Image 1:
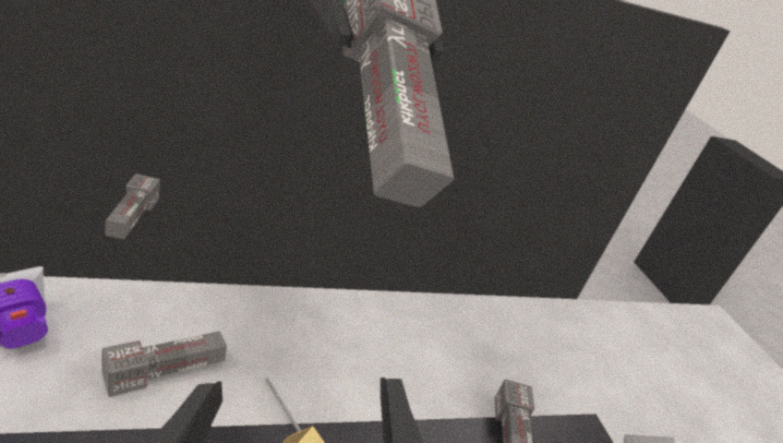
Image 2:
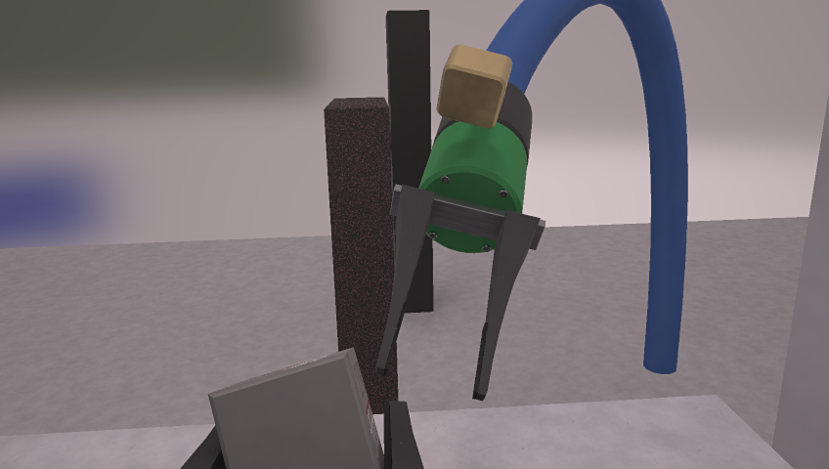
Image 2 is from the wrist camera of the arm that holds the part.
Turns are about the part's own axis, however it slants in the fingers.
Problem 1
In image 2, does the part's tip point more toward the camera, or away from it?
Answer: away
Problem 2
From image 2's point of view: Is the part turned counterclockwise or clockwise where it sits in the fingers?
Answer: counterclockwise
